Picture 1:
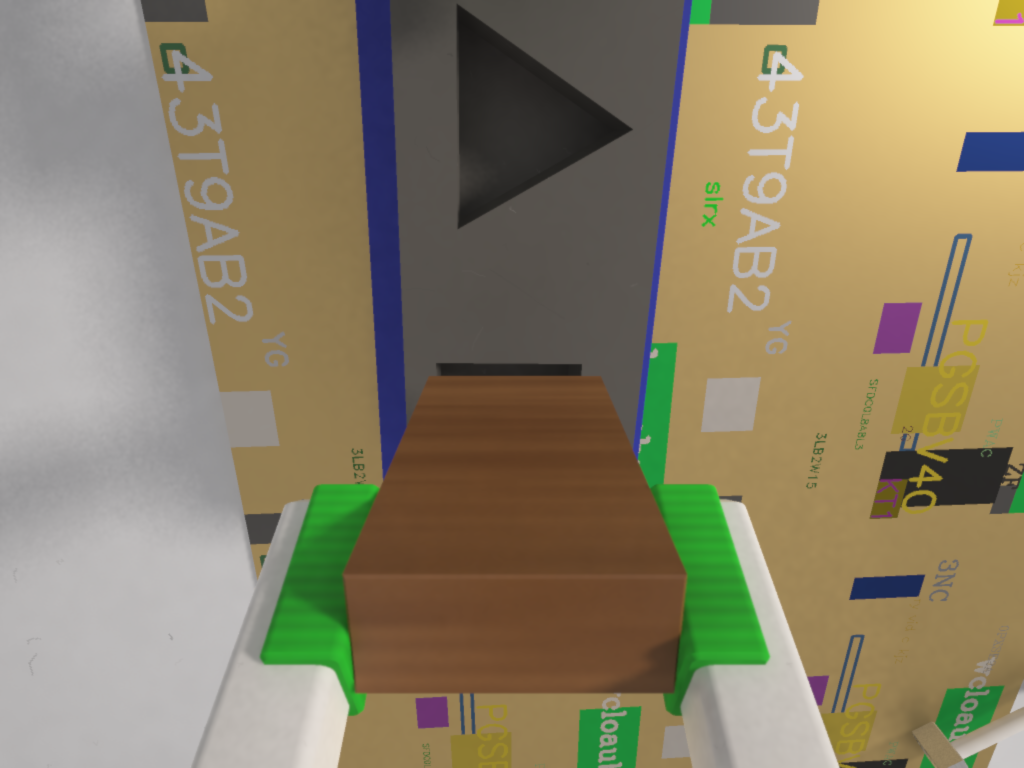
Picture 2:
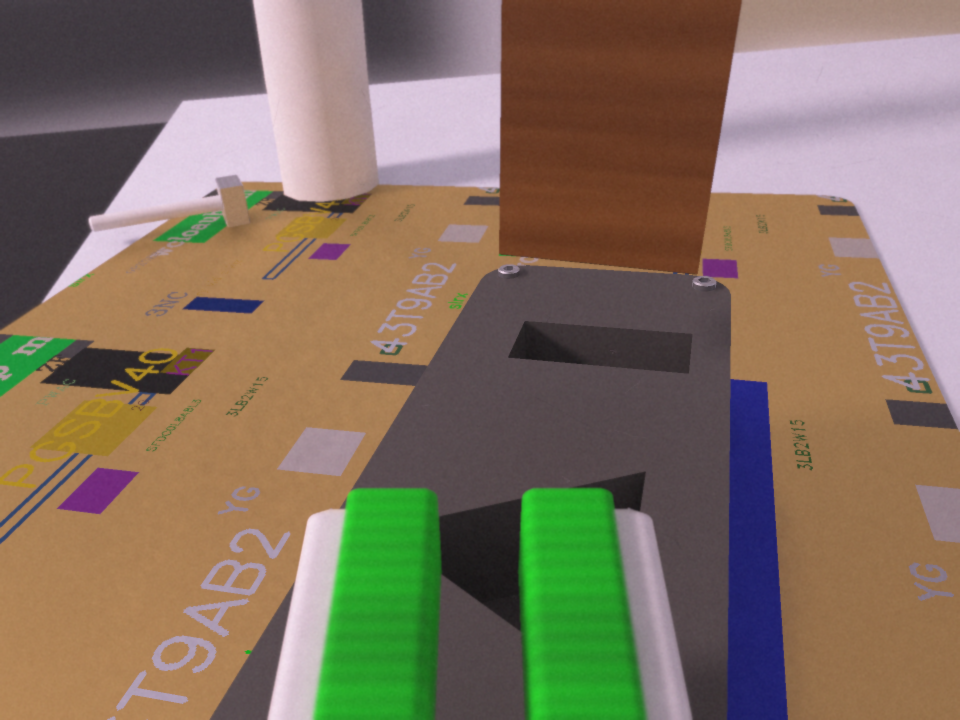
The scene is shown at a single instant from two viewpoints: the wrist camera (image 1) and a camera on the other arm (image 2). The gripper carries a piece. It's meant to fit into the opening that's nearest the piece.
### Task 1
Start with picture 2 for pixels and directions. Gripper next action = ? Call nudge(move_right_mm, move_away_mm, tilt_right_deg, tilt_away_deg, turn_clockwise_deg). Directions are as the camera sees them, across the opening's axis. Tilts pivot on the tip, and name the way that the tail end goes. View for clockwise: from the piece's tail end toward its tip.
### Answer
nudge(0.5, 5.8, -3, 3, 2)
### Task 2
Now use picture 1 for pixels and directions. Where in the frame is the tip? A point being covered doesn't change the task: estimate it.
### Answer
(514, 410)
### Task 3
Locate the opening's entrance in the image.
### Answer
(508, 394)
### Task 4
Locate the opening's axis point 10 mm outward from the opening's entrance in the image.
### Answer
(511, 412)
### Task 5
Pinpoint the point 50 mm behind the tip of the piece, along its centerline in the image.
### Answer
(514, 572)
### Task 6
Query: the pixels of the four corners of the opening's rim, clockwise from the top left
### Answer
(436, 362), (582, 364), (577, 423), (437, 423)
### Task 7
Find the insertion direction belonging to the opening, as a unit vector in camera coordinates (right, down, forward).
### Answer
[-0.06, -0.37, 0.93]
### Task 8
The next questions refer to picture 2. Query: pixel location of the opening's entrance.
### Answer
(601, 345)
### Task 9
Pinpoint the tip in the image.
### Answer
(600, 246)
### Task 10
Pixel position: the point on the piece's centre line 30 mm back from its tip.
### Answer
(616, 59)
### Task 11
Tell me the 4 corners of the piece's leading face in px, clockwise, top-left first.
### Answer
(515, 220), (698, 237), (697, 275), (499, 255)
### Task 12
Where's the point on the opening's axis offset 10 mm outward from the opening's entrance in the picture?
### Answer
(602, 297)
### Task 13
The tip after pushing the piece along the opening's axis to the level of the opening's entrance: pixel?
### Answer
(598, 361)
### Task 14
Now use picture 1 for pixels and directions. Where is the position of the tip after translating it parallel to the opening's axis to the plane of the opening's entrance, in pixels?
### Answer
(508, 369)
